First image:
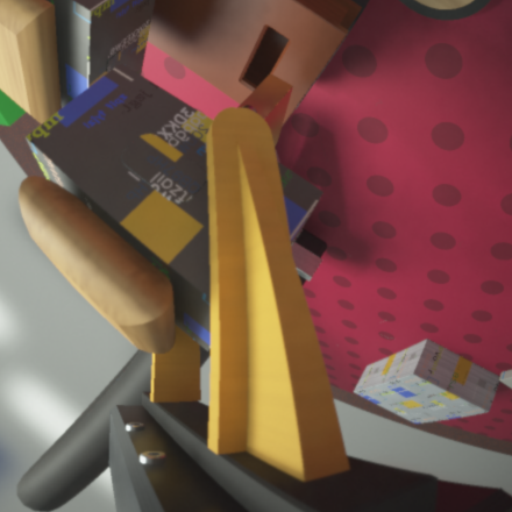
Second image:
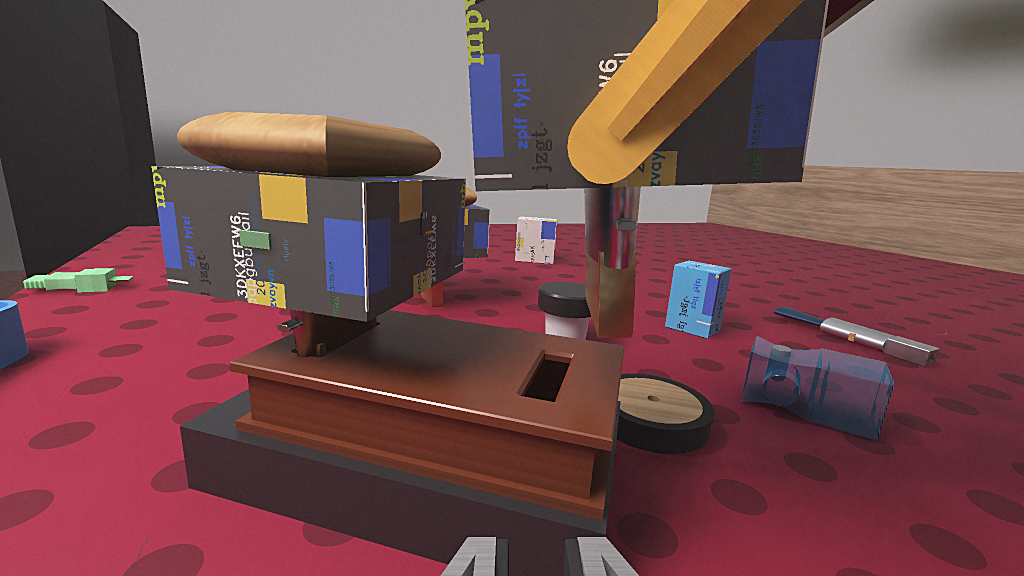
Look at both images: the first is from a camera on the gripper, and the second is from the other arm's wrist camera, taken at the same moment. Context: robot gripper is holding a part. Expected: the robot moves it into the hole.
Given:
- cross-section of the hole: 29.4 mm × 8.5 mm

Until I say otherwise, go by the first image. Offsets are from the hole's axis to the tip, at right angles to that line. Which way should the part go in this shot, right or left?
It should go left.

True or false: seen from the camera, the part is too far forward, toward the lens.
True

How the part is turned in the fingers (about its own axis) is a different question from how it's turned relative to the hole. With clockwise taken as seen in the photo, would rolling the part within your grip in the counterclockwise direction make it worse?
Yes

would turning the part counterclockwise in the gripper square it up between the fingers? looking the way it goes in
no

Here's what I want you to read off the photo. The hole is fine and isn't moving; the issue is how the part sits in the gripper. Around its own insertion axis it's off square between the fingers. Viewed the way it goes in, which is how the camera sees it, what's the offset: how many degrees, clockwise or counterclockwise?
13 degrees counterclockwise

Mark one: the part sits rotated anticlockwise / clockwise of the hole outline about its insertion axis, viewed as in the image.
anticlockwise

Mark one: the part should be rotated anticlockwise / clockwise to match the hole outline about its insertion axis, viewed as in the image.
clockwise

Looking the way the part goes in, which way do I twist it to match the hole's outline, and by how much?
Clockwise, 13°

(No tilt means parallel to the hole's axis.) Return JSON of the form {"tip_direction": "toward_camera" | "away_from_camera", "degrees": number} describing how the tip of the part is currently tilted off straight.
{"tip_direction": "toward_camera", "degrees": 4}

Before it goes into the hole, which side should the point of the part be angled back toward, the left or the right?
It should be angled back toward the left.

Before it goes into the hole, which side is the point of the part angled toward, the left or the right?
It's angled toward the right.
